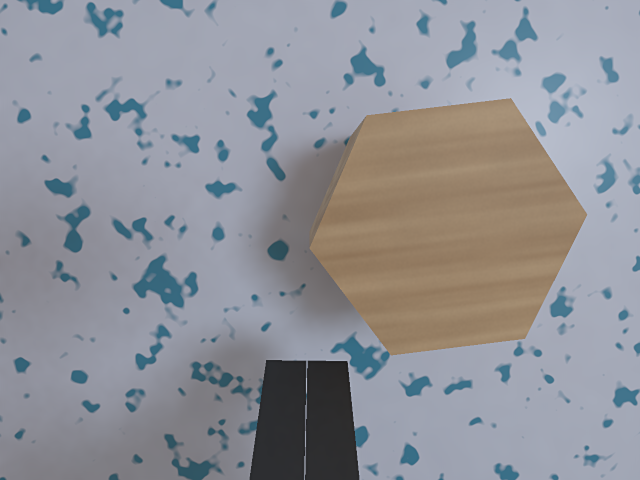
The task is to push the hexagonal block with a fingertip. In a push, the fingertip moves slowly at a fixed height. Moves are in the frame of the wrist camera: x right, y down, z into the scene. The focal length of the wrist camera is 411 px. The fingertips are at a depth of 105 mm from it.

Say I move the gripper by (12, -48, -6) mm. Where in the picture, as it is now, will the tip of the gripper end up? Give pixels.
(356, 194)

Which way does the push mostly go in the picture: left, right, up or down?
up

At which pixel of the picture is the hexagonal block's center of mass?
(425, 224)

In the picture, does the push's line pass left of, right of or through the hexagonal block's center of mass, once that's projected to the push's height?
Left of it

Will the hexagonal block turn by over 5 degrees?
Yes

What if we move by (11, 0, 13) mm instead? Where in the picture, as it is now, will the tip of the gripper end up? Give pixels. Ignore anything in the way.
(345, 370)

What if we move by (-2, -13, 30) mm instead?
(302, 313)

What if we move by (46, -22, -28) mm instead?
(545, 323)
